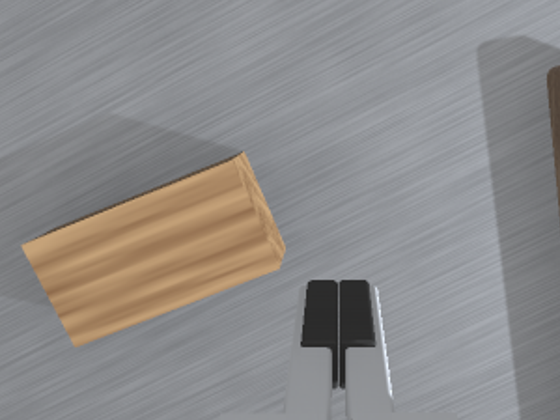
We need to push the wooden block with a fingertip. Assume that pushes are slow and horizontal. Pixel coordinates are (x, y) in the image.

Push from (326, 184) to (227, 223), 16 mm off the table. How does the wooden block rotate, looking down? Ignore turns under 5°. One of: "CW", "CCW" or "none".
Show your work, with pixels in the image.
In the image, it goes mostly left.
The center of mass is at (162, 246).
The push's line passes through the center of mass.
Pushing left, through the center of mass, slides it with almost no turn.
Answer: none
